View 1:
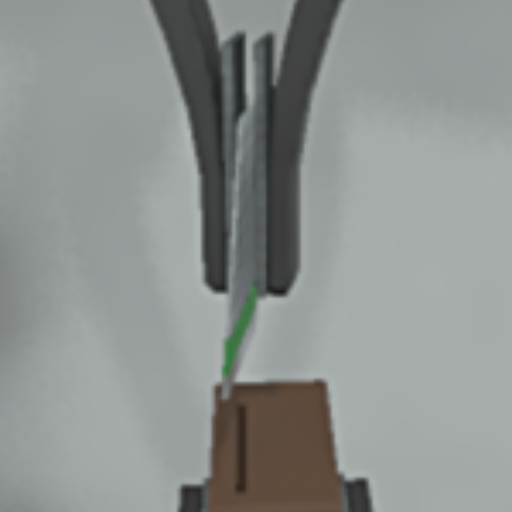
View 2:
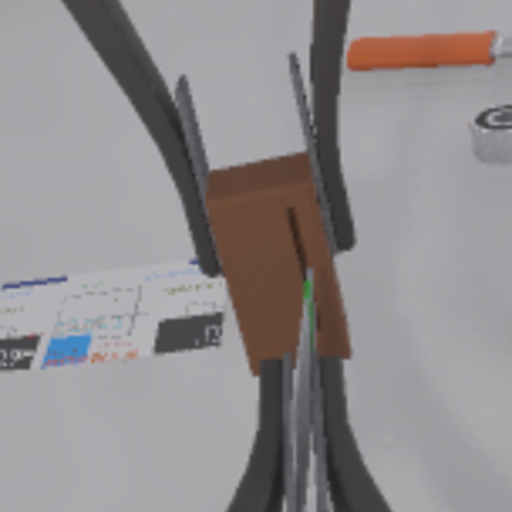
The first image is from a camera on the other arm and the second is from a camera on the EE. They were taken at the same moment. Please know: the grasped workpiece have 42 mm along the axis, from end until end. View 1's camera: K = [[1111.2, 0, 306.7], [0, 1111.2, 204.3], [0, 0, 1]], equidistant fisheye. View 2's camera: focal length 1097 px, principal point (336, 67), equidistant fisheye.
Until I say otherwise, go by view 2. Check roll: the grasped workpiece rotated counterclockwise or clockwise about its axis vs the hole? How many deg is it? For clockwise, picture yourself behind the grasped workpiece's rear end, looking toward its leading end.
10° clockwise
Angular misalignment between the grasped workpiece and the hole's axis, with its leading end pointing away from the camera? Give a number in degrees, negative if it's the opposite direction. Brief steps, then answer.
If it were straight, the grasped workpiece would be seen about 30° from end-on
It's seen about 32° from end-on
Its rear end leans 32 - 30 = 2° away from the camera, so its leading end points toward the camera
Answer: -2
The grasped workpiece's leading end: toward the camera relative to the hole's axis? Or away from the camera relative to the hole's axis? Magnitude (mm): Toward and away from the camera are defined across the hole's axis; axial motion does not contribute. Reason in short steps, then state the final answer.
View 2: leading end at (312, 331), hole at (305, 271)
View 1: leading end at (239, 360), hole at (241, 444)
Let g be the gap along the axis, d the offset away from view 2's camera, and s the offset to the right in view 2
s ≈ 0.6 mm
In view 2 it looks 10.5 mm out along the axis: 0.45 g + 0.89 d = 10.5
In view 1 it looks 13.2 mm out along the axis: 0.84 g + 0.54 d + 0.1 s = 13.2
Solving: g = 11.9 mm, d = 5.8 mm
Answer: 5.8 mm away
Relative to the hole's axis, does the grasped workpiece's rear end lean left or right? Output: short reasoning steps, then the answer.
Leading end at (312, 331)
30 mm back along its center line: (301, 435)
If it were straight, that would be at (319, 430)
The difference has a component of 18.5 px left
At about 6.65 px/mm, that's 18.5 / 6.65 = 2.8 mm
Its rear end leans asin(2.8 / 30) = 5° that way, so its leading end points right
Answer: left
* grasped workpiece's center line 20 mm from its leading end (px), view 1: (247, 241)
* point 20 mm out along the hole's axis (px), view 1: (235, 331)
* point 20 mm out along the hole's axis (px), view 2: (308, 326)
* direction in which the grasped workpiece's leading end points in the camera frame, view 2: [0.04, -0.31, 0.95]
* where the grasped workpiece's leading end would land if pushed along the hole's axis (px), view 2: (310, 298)
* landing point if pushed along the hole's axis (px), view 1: (243, 425)
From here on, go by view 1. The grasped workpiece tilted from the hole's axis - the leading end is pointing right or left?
left
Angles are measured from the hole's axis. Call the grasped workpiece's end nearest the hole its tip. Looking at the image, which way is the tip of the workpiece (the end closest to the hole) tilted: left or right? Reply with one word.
left
